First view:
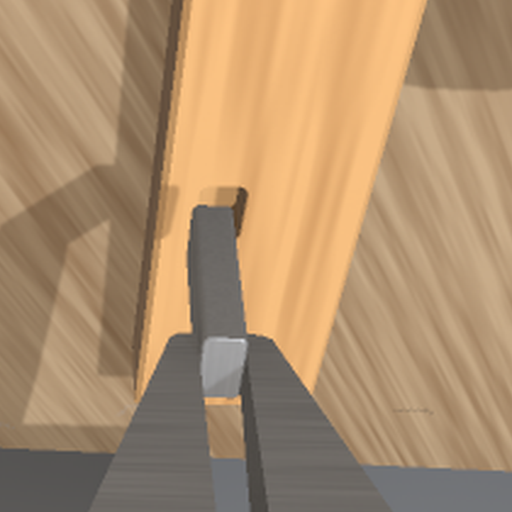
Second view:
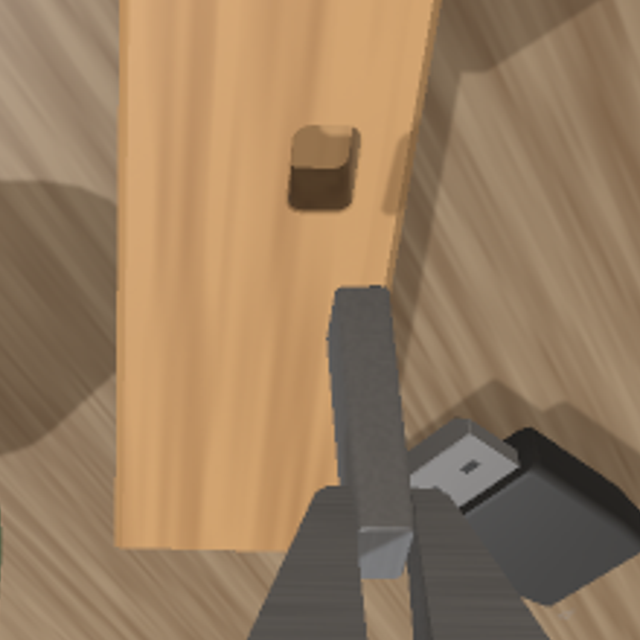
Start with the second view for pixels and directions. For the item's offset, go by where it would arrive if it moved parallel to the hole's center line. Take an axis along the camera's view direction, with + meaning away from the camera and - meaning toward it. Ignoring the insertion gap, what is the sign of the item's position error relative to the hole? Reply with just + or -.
+

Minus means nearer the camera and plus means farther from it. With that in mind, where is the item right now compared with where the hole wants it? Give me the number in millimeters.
+8.1 mm

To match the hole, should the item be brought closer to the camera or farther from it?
Closer

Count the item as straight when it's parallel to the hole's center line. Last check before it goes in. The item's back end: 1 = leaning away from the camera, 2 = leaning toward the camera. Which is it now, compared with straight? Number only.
1

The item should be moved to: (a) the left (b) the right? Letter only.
a

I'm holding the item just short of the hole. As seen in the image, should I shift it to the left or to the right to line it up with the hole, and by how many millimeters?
To the left, 1.9 mm

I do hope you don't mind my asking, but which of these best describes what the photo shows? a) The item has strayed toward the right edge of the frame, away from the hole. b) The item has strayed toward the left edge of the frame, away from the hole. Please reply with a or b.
a
